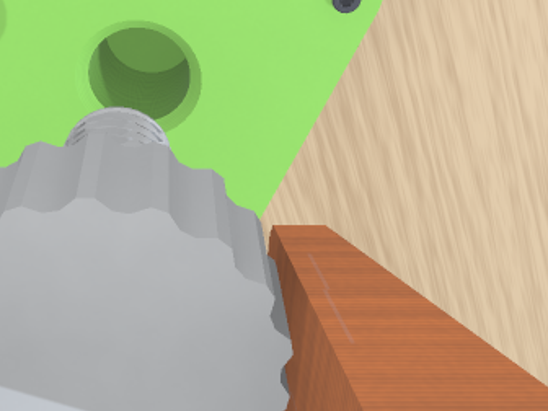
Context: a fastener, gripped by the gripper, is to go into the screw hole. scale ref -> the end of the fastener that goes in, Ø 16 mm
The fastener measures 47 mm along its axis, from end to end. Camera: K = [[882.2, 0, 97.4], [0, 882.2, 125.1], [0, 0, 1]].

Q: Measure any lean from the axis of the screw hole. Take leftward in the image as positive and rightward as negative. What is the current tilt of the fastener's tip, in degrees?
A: 3°
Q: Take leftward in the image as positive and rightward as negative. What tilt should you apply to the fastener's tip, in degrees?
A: -3°
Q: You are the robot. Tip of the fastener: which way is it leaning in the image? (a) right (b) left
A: b
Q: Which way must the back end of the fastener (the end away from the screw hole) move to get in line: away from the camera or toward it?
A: Away from the camera
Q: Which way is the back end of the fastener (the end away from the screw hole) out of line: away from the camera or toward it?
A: Toward it
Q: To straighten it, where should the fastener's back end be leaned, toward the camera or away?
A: It should be leaned away from the camera.
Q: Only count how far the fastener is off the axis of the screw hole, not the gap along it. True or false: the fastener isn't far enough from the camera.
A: False
